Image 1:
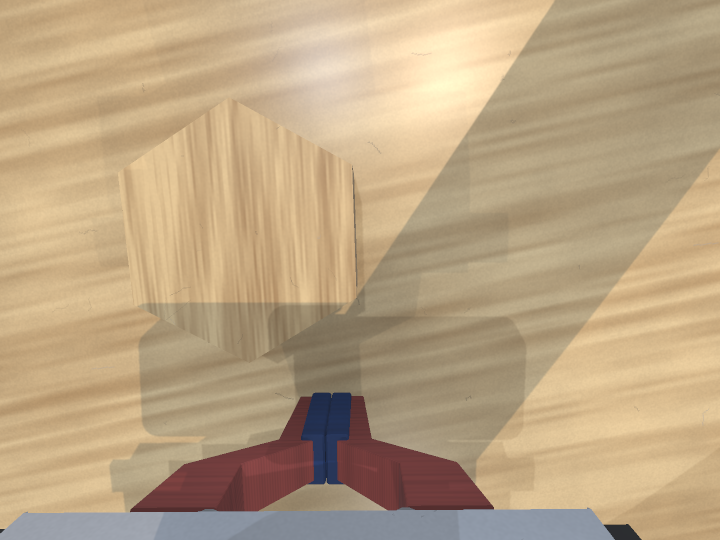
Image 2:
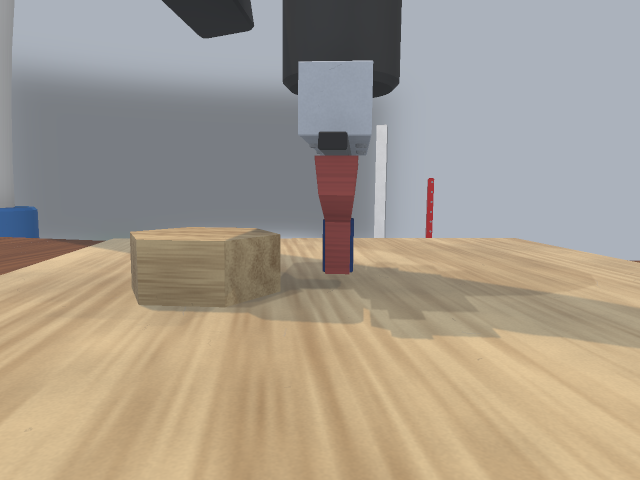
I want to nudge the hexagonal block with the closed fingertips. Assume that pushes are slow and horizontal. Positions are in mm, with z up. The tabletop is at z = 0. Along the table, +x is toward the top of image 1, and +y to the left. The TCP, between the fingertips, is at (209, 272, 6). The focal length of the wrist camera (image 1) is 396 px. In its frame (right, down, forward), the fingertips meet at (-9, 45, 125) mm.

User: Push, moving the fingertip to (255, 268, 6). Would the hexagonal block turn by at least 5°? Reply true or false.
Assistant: true
